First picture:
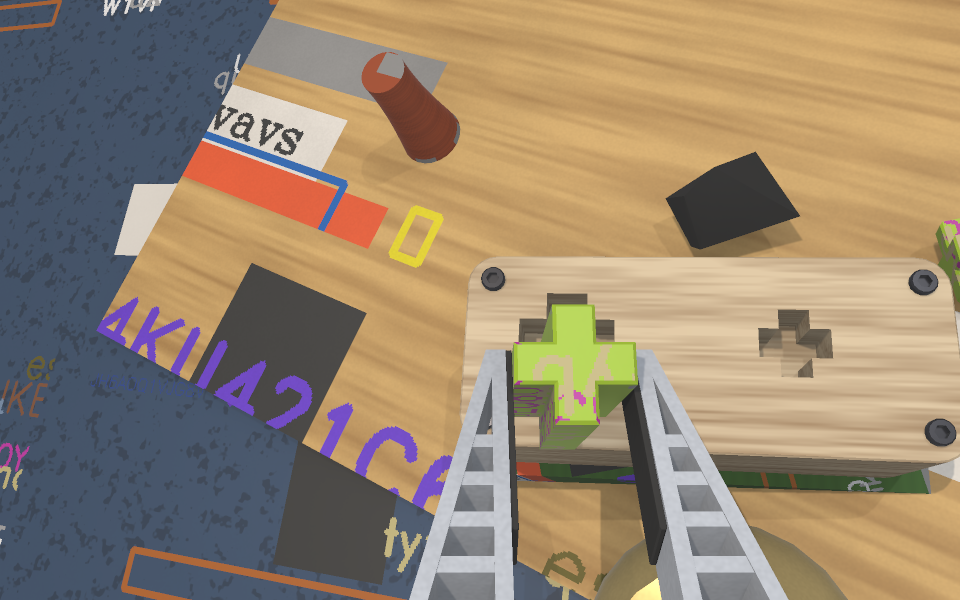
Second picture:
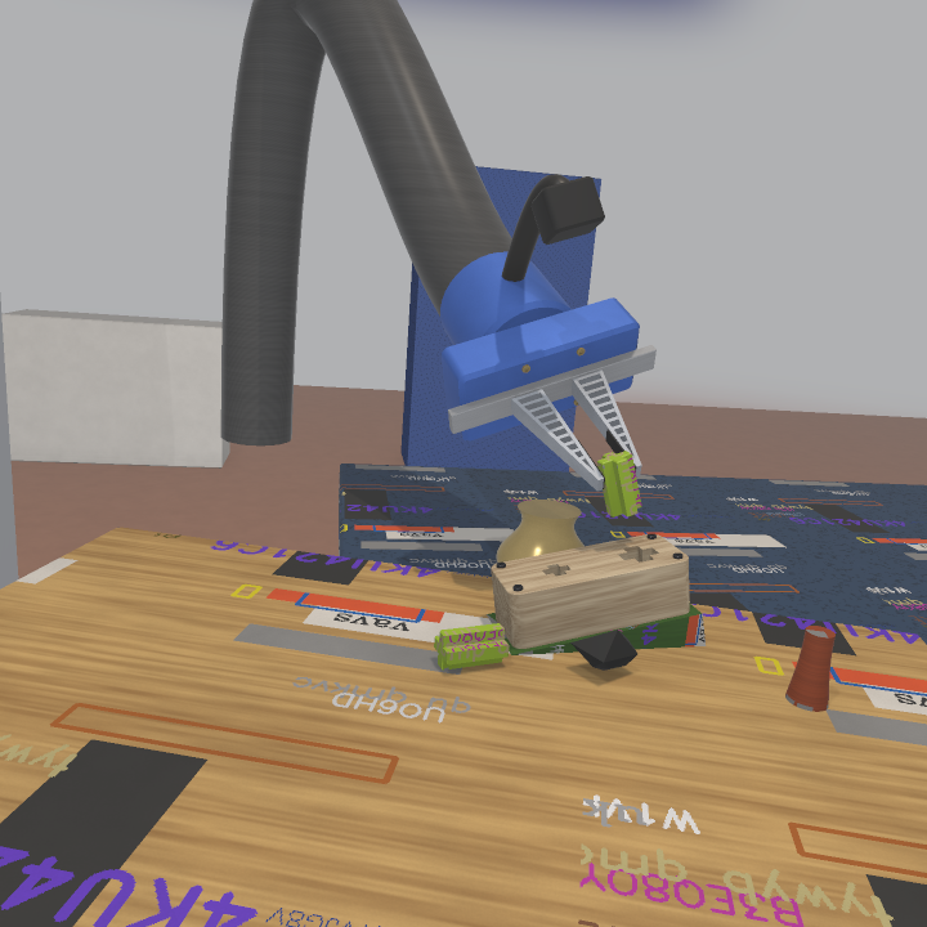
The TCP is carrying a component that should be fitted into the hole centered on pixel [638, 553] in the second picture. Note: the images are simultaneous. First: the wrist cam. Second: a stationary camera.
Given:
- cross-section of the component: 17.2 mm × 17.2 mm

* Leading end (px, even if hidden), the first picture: (555, 400)
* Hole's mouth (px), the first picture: (566, 338)
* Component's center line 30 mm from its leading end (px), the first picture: (575, 363)
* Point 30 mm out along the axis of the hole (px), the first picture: (558, 293)
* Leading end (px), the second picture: (624, 511)
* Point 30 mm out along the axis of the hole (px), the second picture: (636, 499)
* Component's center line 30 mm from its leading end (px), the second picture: (614, 458)
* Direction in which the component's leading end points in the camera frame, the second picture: [0.24, 0.92, 0.31]
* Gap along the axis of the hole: 18.1 mm
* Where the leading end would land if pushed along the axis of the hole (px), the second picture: (626, 542)
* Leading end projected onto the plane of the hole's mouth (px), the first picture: (560, 417)
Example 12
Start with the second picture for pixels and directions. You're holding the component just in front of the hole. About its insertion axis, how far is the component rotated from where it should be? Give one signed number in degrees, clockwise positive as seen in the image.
-3°
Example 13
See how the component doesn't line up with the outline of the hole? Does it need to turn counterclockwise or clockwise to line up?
clockwise
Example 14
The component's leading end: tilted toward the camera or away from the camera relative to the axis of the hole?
Away
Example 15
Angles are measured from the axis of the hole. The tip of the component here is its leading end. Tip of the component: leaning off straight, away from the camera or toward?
Away
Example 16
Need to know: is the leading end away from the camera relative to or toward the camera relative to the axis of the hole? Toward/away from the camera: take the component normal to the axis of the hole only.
Away
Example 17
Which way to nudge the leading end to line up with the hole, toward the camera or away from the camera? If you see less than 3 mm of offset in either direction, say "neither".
Toward
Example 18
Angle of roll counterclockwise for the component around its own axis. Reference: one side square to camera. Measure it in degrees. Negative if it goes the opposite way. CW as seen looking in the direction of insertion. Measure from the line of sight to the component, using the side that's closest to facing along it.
+24
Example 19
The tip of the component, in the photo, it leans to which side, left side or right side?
right
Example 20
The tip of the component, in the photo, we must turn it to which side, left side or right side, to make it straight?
left
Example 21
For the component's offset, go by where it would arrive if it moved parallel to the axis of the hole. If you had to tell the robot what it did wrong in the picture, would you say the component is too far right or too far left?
I'd say it's too far left.
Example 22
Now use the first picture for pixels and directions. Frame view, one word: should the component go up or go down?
up
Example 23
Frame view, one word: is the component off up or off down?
down
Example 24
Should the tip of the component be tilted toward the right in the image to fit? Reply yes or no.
yes
